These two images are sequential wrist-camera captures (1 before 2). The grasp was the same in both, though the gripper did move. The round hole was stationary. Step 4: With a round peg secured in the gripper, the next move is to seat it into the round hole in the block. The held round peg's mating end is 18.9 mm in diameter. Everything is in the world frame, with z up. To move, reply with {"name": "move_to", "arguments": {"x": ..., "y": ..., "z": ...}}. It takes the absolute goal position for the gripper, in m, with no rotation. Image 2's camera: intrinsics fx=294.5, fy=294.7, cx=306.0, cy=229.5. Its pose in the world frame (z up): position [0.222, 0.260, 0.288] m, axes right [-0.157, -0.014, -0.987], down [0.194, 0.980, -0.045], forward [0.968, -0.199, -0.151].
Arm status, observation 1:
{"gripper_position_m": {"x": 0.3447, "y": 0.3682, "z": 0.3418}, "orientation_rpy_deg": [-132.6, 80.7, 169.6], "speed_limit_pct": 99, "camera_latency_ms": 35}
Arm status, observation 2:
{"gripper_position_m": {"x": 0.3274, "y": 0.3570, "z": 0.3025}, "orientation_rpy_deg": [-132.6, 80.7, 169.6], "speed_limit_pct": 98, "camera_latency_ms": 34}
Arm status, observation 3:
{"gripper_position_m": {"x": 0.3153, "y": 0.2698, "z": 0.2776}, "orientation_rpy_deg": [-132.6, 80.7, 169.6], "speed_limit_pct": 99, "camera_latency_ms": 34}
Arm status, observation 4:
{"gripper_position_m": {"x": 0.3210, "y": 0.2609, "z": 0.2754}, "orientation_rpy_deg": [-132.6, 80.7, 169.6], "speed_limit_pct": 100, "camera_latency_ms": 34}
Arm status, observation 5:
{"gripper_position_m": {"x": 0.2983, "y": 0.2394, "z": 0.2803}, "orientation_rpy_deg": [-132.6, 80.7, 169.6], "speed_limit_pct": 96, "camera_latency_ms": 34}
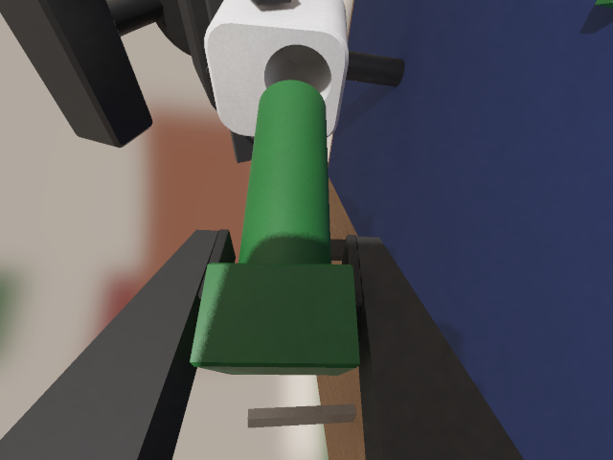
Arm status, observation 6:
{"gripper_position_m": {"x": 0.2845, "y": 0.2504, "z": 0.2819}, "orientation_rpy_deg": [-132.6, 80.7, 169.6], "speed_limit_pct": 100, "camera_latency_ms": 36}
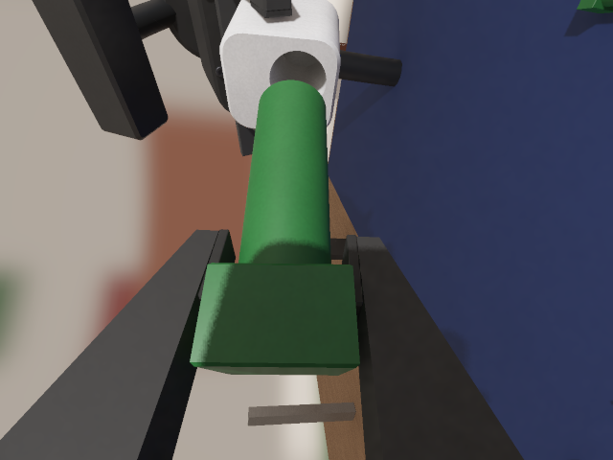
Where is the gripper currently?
{"x": 0.2845, "y": 0.2504, "z": 0.2819}

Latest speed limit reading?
100%

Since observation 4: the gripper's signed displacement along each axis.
{"x": -0.0365, "y": -0.0105, "z": 0.0065}
